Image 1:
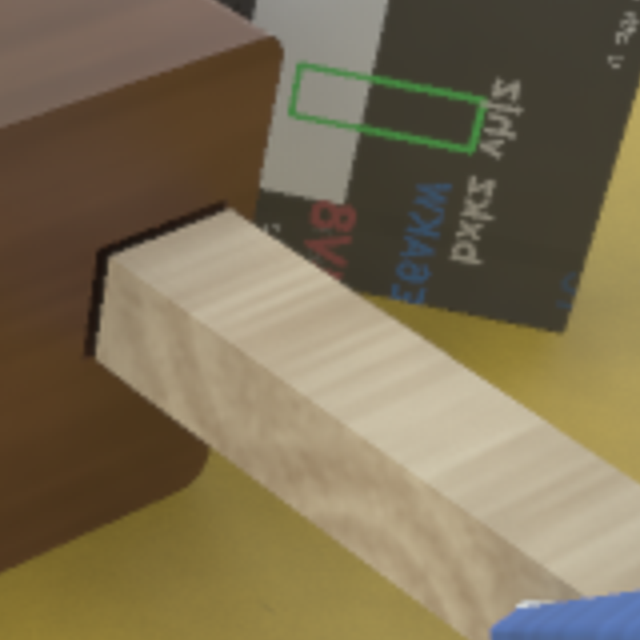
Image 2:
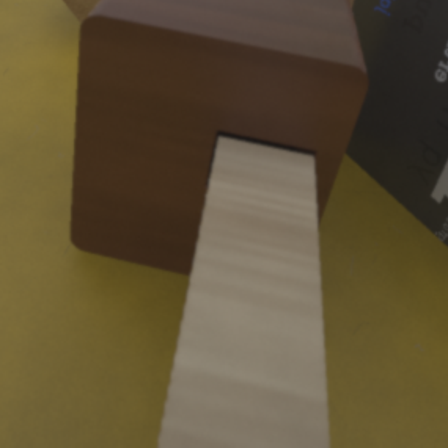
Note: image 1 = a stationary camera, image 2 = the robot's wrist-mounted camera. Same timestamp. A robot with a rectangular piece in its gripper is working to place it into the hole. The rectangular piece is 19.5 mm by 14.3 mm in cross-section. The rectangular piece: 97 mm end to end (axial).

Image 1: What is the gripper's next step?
It's lined up and straight, so push it straight in.

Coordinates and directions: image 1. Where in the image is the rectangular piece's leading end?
(156, 279)

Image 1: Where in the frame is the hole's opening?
(155, 280)

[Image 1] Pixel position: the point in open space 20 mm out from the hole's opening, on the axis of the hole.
(269, 362)

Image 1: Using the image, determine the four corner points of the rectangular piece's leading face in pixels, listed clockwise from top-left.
(109, 257), (215, 216), (200, 300), (97, 342)

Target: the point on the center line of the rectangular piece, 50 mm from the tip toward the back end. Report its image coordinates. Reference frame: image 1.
(460, 495)

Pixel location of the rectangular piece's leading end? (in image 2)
(259, 169)

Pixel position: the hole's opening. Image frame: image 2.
(259, 170)

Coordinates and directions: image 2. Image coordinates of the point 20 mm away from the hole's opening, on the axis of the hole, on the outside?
(253, 239)

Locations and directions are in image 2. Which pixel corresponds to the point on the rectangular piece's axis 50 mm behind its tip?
(240, 402)

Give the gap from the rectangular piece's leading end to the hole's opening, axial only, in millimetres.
0.2 mm

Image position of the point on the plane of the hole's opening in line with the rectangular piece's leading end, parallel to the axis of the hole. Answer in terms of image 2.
(259, 169)

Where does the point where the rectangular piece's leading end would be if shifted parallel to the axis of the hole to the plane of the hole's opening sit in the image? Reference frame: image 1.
(155, 279)
